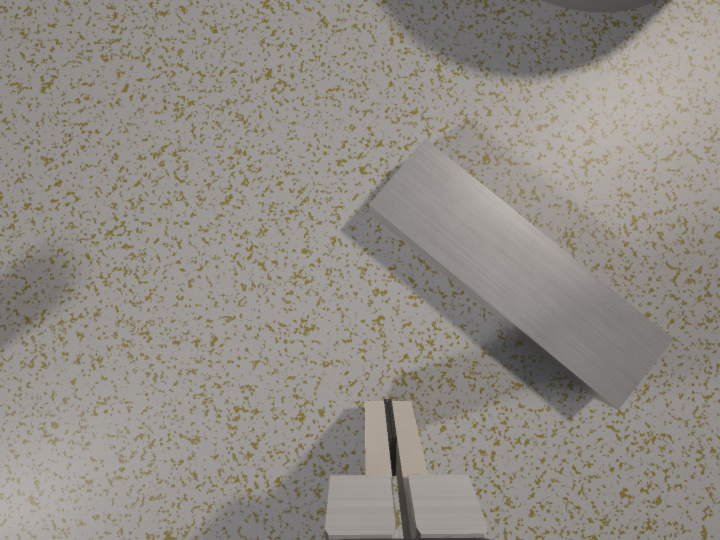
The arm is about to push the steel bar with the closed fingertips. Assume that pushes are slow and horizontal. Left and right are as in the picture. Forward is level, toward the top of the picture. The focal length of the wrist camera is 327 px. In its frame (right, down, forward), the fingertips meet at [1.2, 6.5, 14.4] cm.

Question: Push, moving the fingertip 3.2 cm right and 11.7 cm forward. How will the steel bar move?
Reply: It slides, and turns clockwise by about 35° (seen from above).
